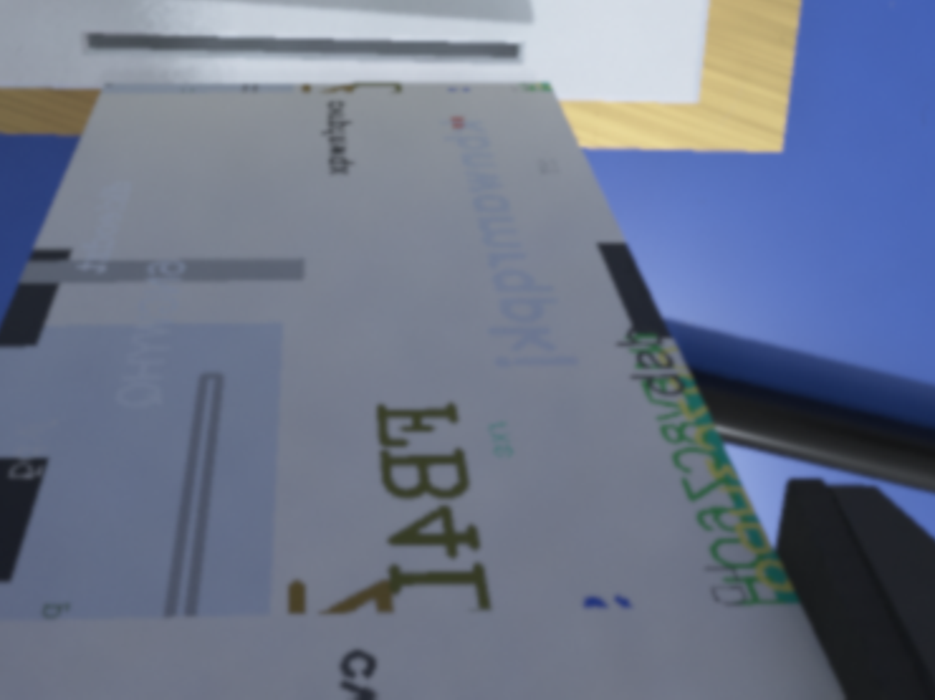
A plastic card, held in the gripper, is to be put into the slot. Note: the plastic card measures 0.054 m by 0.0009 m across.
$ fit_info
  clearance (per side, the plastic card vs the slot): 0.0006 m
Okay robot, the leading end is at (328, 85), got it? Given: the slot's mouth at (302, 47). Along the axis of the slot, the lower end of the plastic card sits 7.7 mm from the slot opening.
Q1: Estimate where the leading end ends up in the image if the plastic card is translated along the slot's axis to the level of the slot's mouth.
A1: (331, 61)
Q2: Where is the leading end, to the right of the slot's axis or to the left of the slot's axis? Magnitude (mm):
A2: right, 4 mm
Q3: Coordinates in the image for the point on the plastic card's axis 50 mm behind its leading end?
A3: (334, 331)
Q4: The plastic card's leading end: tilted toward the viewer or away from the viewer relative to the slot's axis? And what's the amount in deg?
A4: away, 1 degree
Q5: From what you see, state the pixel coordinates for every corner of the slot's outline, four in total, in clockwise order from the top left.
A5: (88, 35), (517, 44), (516, 60), (89, 50)
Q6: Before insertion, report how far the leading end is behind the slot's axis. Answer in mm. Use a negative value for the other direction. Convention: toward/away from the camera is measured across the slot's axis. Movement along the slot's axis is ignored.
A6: 1
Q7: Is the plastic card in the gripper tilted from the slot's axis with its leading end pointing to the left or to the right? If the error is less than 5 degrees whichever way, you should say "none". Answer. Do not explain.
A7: none
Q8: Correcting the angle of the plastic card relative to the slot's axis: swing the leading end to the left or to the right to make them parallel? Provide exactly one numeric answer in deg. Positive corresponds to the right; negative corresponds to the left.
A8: 3
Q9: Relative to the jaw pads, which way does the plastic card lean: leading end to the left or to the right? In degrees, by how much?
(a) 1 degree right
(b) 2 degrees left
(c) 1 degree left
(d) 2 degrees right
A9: b
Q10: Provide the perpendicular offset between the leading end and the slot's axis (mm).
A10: 4 mm
